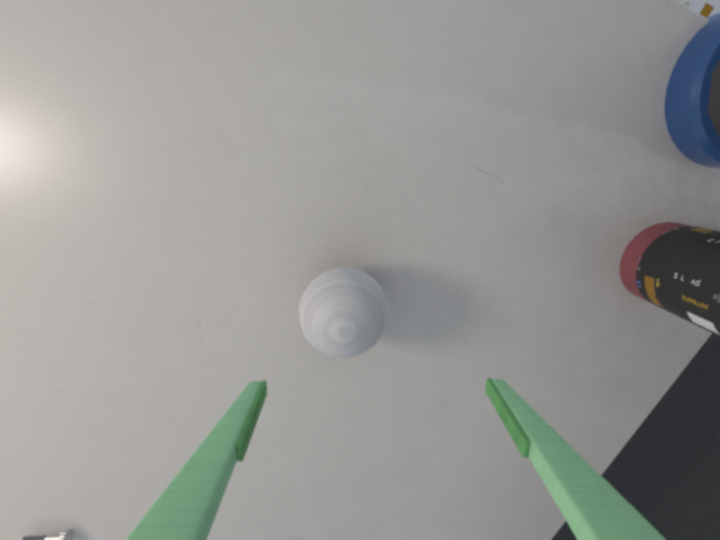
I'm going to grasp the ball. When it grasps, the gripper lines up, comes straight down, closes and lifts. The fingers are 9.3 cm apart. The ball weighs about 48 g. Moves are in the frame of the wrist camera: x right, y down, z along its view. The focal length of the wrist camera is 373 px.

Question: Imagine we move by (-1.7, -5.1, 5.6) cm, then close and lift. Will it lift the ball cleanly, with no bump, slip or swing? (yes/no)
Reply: no

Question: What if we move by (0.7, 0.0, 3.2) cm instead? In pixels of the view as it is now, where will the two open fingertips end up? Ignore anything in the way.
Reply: (297, 366) and (478, 365)

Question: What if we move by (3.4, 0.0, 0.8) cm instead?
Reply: (348, 381) and (556, 379)

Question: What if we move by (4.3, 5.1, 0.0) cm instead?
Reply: (369, 506) and (586, 502)

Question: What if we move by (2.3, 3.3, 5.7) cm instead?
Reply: (331, 412) and (492, 410)

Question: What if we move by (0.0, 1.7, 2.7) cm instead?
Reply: (280, 403) and (467, 401)

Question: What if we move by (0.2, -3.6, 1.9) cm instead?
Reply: (282, 298) and (477, 297)

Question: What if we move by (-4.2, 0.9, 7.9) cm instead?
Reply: (232, 362) and (378, 360)

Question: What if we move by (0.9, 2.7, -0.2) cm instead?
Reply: (287, 452) and (508, 449)
